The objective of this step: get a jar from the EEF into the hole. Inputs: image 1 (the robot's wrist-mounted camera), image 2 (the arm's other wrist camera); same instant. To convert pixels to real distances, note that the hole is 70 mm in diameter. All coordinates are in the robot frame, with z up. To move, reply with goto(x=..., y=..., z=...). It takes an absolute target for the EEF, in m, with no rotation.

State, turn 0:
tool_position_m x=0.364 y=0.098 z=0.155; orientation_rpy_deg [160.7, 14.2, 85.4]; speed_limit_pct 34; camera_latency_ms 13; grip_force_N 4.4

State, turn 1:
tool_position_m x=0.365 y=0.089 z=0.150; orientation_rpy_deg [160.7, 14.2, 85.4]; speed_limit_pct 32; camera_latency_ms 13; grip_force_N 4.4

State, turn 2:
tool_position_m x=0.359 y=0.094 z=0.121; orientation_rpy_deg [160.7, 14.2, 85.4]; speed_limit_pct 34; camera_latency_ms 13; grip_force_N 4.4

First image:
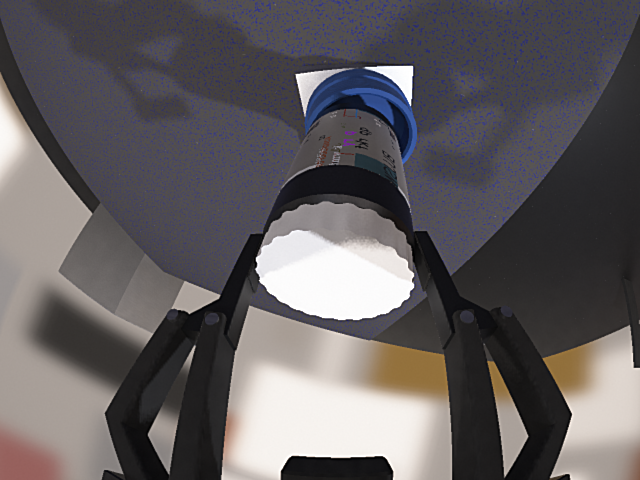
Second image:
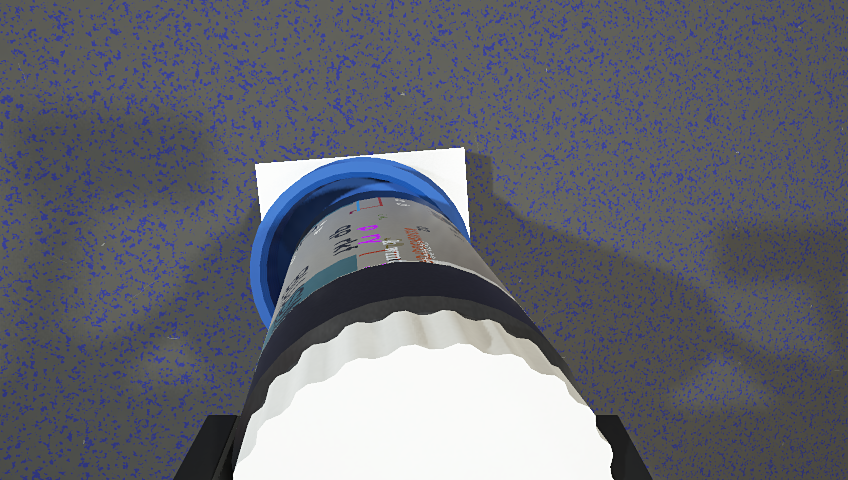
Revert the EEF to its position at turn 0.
goto(x=0.364, y=0.098, z=0.155)
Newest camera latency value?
13 ms
